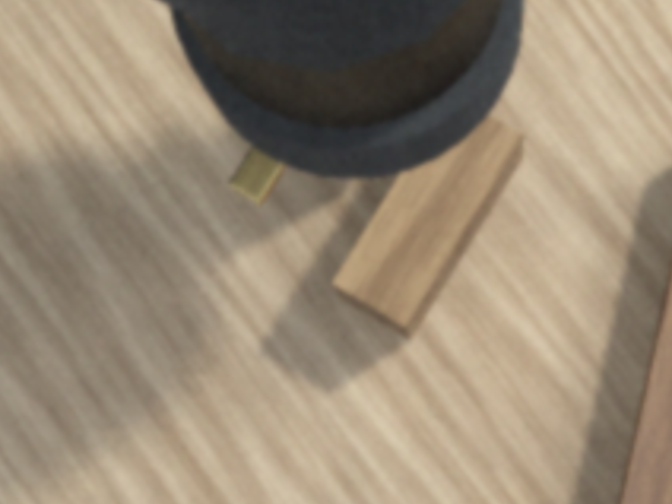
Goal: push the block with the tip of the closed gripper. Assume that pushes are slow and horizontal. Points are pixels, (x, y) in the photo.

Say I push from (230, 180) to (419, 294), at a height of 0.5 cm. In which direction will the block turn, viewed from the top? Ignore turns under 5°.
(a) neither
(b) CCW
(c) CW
b
